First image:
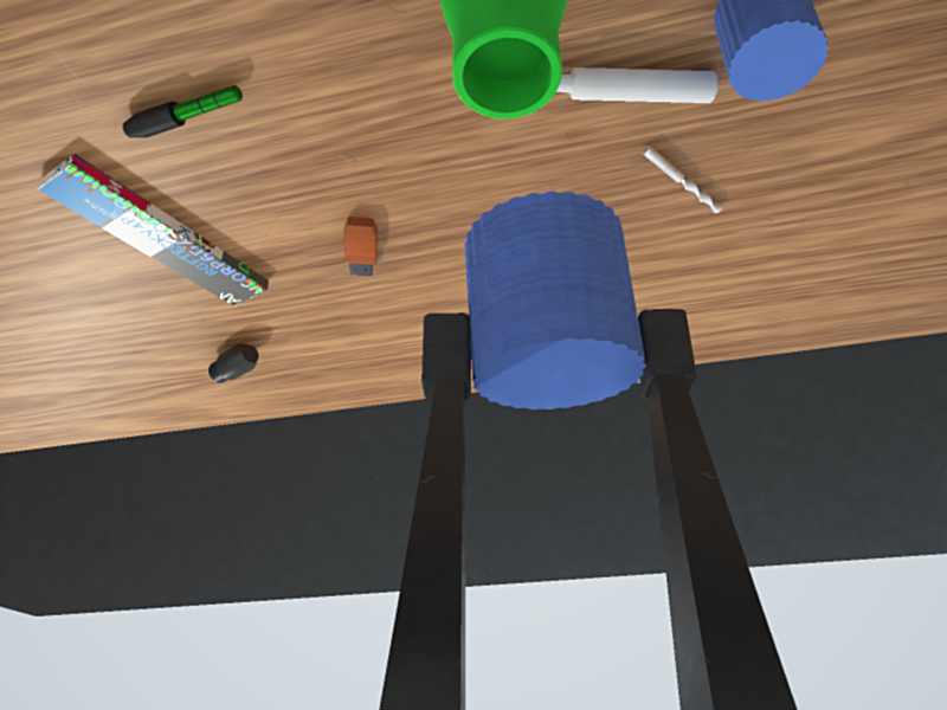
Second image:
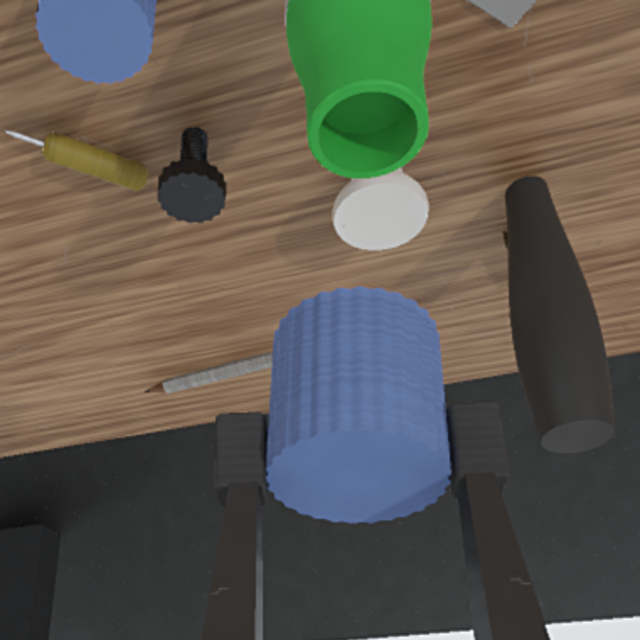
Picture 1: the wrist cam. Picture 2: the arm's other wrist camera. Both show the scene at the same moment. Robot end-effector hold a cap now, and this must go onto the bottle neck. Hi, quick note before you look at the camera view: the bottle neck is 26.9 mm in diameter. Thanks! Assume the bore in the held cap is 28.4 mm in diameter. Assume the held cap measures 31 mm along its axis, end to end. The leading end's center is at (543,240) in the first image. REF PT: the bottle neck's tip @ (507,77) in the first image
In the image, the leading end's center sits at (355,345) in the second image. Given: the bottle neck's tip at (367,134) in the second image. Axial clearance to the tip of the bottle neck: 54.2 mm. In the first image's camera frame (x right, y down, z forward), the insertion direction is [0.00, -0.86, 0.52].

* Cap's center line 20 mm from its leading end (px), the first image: (552,327)
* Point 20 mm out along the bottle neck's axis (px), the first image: (509,134)
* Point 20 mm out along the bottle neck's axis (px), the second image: (373,201)
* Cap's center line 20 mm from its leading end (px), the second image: (356,430)
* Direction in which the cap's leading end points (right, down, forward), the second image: [0.05, -0.85, 0.53]
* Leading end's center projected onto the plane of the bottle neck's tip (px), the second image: (341,146)
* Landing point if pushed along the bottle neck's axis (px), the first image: (531,66)
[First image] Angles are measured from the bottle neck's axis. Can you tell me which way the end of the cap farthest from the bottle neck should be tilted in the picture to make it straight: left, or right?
Left
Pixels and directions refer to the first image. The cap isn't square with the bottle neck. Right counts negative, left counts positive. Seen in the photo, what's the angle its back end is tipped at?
-2.4°
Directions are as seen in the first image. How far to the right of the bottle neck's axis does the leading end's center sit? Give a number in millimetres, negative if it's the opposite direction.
6.0
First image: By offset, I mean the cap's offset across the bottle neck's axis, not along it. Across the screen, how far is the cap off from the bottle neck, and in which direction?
6.0 mm to the right
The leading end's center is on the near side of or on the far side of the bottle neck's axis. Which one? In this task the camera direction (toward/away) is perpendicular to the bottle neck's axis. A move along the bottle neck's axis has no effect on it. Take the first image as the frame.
Near side
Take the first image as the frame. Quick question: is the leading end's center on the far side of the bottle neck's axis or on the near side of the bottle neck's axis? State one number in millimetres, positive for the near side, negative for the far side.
2.4
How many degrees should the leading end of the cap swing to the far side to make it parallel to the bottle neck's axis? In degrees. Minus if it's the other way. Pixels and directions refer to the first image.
5.6
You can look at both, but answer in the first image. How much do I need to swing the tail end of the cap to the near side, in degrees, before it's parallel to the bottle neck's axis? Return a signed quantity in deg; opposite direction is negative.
5.6
